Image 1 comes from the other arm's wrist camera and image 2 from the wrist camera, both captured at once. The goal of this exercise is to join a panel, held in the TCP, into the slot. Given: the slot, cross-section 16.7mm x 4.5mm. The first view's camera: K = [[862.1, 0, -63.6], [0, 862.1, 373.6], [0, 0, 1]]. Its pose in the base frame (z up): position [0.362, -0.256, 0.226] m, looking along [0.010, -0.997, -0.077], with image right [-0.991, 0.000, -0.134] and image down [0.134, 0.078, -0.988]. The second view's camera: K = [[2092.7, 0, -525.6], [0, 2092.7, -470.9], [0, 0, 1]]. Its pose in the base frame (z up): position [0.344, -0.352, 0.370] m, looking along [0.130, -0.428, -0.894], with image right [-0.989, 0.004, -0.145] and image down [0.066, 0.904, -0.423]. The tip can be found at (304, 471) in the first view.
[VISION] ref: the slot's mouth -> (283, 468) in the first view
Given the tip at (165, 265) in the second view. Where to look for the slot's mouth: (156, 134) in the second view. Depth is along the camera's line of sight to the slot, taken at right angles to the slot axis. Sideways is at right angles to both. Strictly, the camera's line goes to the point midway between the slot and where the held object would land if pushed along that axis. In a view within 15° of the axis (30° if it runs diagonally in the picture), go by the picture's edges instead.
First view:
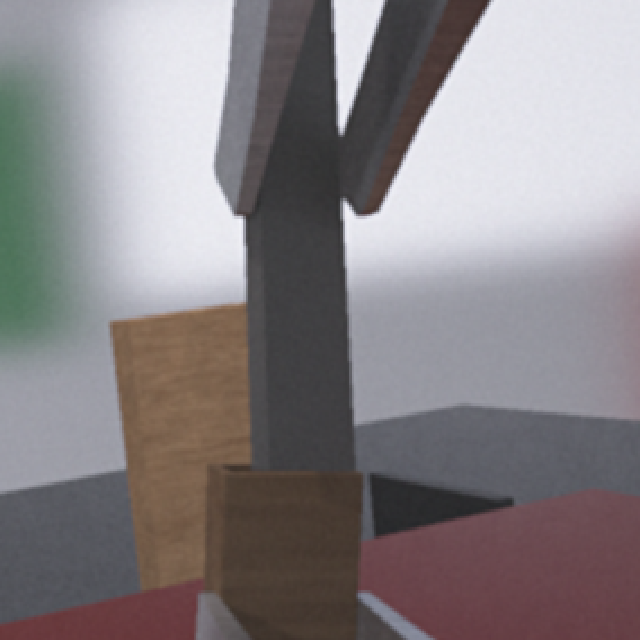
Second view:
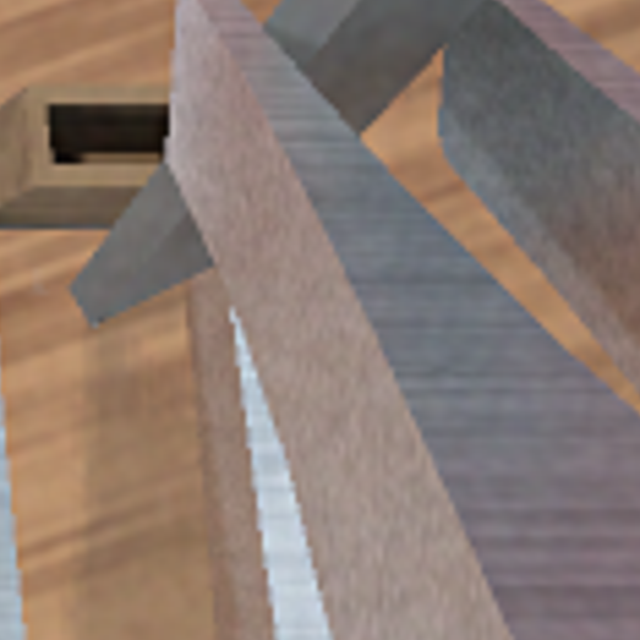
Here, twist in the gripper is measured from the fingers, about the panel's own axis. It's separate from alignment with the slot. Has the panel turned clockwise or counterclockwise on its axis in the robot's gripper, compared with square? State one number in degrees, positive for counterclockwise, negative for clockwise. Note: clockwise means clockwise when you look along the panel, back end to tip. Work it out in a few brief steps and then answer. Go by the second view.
Across its tip, its midline runs from (152, 246) to (177, 284)
Square in the fingers, that would run from (160, 244) to (169, 286)
So it's rolled about 24° counterclockwise
Final answer: 24

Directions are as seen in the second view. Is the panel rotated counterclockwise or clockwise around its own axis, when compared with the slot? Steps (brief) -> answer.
Across its tip, its midline runs from (152, 246) to (177, 284)
Matched to the slot, that would run from (160, 244) to (169, 286)
So it's rolled about 24° counterclockwise
Final answer: counterclockwise

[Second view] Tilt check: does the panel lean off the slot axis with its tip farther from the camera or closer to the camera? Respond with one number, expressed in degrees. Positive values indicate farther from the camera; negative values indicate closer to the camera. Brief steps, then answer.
Tip at (165, 265)
30 mm back along its center line: (288, 118)
If it were straight, that would be at (304, 220)
The difference has a component of 37.1 px farther from the camera
At about 15.2 px/mm, that's 37.1 / 15.2 = 2.4 mm
Its back end leans asin(2.4 / 30) = 5° that way, so its tip points closer to the camera
Final answer: -5

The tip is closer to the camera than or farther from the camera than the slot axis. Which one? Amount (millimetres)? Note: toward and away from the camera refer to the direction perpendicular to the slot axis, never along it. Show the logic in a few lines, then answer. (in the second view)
The second view: tip at (165, 265), slot at (156, 134)
The first view: tip at (304, 471), slot at (283, 468)
Let g be the gap along the axis, d the offset away from the second view's camera, and s the offset downward in the second view
s ≈ 8.7 mm
In the second view it looks -4.5 mm out along the axis: 0.32 g + 0.94 d - 0.07 s = -4.5
In the first view it looks -0.2 mm out along the axis: 0.98 g + 0.13 d - 0.14 s = -0.2
Solving: g = 1.7 mm, d = -4.7 mm
Final answer: closer, 4.7 mm

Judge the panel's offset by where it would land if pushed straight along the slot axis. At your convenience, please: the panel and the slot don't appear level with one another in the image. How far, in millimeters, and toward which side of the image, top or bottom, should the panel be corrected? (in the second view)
Toward the top, 8.7 mm

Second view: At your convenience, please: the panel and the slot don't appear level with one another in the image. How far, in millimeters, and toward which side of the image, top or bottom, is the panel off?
Toward the bottom, 8.7 mm

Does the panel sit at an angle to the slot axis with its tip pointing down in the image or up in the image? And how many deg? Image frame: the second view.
down, 11°
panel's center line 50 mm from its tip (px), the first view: (289, 110)
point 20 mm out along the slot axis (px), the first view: (288, 329)
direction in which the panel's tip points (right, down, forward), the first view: [-0.01, 0.99, -0.11]
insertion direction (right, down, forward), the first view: [0.00, 1.00, 0.09]
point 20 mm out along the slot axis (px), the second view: (239, 90)
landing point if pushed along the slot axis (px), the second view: (159, 267)
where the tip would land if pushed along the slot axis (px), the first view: (304, 483)
